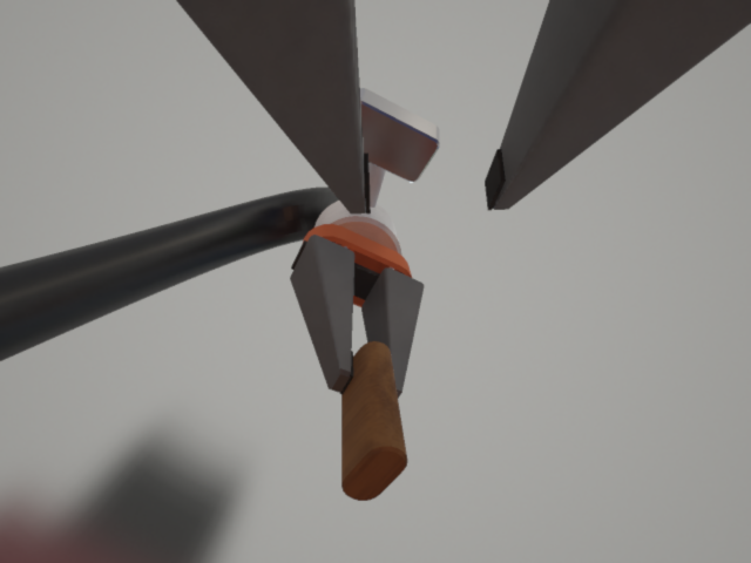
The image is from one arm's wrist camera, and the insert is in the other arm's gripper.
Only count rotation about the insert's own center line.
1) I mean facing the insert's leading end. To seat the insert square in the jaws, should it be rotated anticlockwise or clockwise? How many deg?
7 degrees anticlockwise
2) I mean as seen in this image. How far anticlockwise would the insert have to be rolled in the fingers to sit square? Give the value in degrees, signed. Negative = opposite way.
7
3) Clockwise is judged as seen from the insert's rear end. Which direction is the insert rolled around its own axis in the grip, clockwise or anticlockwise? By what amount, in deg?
7 degrees anticlockwise
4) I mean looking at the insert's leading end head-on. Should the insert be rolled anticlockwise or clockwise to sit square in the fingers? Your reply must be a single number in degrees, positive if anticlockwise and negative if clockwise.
7
